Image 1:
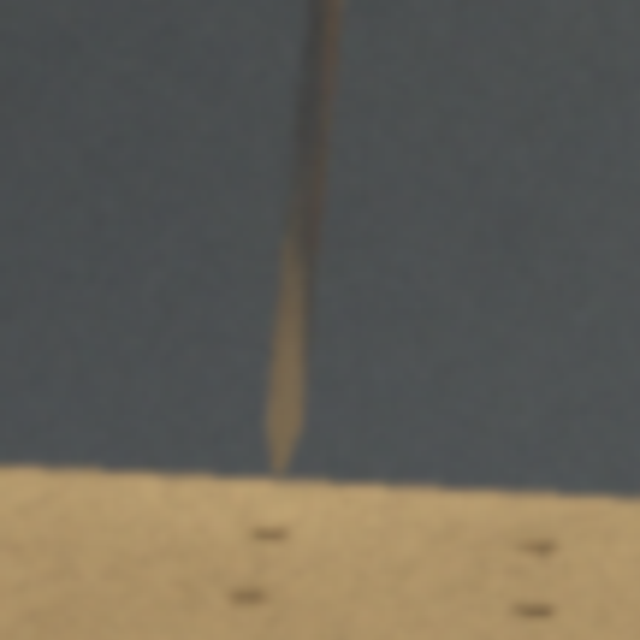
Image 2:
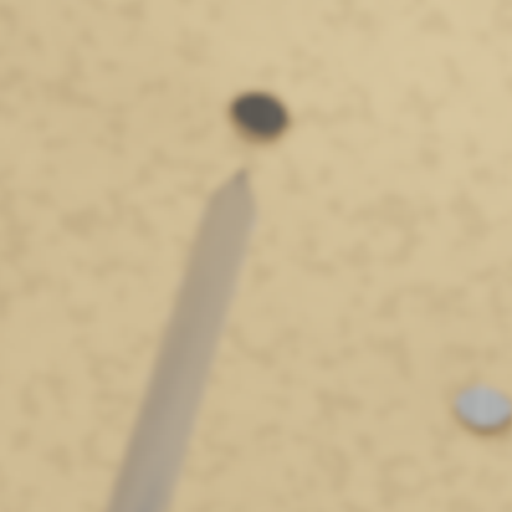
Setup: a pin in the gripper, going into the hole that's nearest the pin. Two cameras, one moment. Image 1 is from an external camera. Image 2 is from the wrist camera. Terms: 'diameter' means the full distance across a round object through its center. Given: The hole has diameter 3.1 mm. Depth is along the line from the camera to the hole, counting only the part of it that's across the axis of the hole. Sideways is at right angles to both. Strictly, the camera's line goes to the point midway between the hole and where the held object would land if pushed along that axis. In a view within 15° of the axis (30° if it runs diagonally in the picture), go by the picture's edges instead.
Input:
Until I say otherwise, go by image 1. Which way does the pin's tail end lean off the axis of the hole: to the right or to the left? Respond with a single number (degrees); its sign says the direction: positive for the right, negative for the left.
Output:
0

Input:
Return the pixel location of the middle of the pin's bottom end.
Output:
(278, 477)

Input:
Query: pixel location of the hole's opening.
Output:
(268, 533)

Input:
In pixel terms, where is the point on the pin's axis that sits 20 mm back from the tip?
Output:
(303, 224)

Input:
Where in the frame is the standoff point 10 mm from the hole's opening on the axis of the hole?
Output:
(281, 406)

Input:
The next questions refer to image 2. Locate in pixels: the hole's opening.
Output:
(257, 121)

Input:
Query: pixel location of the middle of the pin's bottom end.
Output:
(243, 171)

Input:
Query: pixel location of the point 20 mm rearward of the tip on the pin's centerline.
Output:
(178, 378)

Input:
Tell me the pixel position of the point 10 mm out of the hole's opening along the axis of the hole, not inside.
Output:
(227, 216)

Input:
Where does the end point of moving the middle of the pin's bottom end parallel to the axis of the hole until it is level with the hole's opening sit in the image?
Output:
(256, 129)

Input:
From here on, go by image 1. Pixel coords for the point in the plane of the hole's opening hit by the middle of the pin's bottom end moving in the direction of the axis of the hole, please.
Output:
(273, 534)
